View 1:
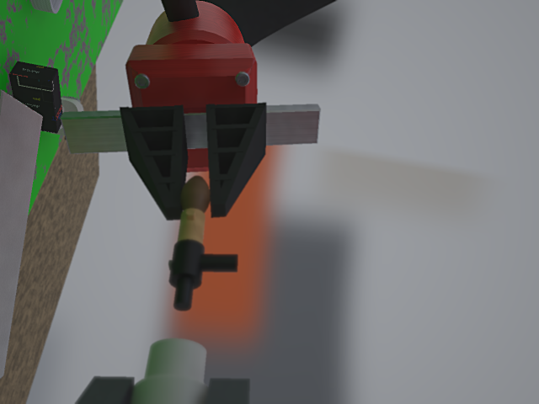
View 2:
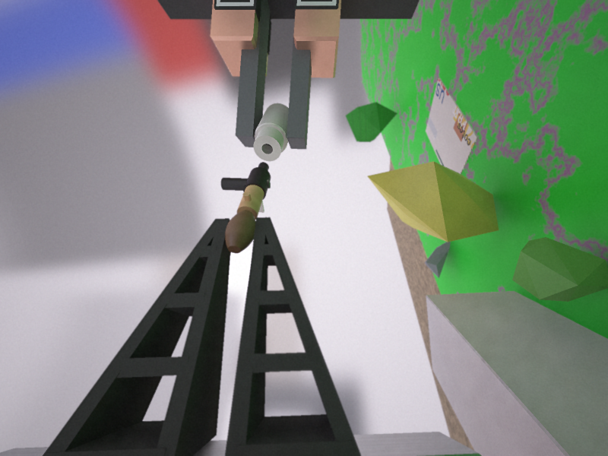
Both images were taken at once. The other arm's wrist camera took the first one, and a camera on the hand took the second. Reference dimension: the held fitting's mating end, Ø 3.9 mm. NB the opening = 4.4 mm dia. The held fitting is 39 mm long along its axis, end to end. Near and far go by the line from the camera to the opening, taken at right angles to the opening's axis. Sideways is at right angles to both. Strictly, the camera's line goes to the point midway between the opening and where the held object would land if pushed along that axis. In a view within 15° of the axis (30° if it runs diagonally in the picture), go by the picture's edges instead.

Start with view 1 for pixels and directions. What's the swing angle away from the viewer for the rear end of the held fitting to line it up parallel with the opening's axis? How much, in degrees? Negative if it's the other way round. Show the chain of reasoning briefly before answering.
Tip at (182, 307)
30 mm back along its center line: (194, 204)
If it were straight, that would be at (197, 205)
The difference has a component of 1.4 px toward the viewer
At about 2.53 px/mm, that's 1.4 / 2.53 = 0.6 mm
Its rear end leans asin(0.6 / 30) = 1° that way, so its tip points away from the viewer
Answer: 1
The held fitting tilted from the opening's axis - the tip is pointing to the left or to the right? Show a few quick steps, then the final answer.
Tip at (182, 307)
30 mm back along its center line: (194, 204)
If it were straight, that would be at (197, 205)
The difference has a component of 3.1 px to the left
At about 3.83 px/mm, that's 3.1 / 3.83 = 0.8 mm
Its rear end leans asin(0.8 / 30) = 2° that way, so its tip points to the right
Answer: right
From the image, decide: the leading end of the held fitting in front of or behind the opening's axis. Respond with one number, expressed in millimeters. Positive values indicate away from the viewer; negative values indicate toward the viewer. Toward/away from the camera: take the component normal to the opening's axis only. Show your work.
View 1: tip at (182, 307), opening at (178, 351)
View 2: tip at (263, 166), opening at (267, 149)
Let g be the gap along the axis, d the offset away from view 1's camera, and s the offset to the right in view 1
s ≈ -0.5 mm
In view 1 it looks 9.1 mm out along the axis: 0.92 g - 0.4 d = 9.1
In view 2 it looks 6.2 mm out along the axis: 0.53 g + 0.69 d + 0.49 s = 6.2
Solving: g = 10.5 mm, d = 1.3 mm
Answer: 1.3
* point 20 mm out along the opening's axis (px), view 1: (190, 267)
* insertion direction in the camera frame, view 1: [0.00, 0.73, -0.68]
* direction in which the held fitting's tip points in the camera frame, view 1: [0.02, 0.75, -0.67]
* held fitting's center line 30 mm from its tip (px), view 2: (243, 224)
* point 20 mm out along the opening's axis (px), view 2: (255, 179)
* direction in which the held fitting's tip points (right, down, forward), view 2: [0.07, -0.73, 0.68]
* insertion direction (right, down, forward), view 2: [0.09, -0.74, 0.67]
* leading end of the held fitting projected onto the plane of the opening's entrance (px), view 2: (269, 151)
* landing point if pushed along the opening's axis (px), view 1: (175, 353)
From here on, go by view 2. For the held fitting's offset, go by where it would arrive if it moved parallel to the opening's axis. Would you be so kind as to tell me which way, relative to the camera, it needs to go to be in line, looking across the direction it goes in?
Toward the camera
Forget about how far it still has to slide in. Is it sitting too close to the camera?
No
